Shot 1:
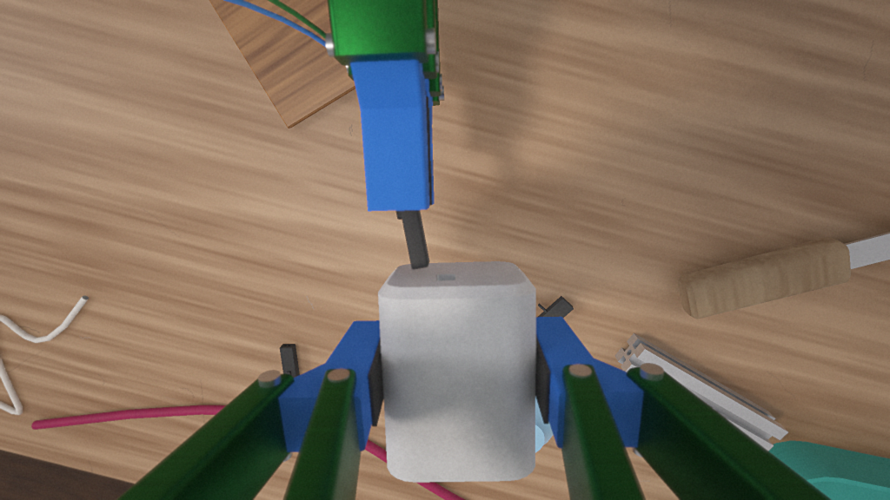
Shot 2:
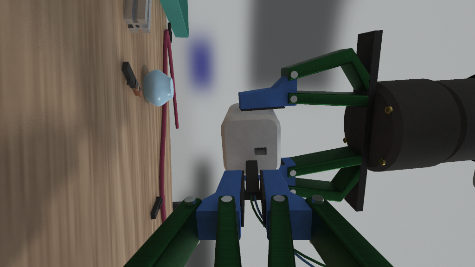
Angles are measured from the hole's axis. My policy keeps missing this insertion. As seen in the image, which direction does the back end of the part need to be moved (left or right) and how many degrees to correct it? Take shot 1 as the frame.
Right, 9 degrees
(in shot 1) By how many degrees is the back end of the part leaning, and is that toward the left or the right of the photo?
9°, toward the left.
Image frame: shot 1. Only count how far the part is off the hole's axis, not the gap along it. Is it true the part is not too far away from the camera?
No
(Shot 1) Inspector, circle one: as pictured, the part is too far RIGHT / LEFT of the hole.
Left
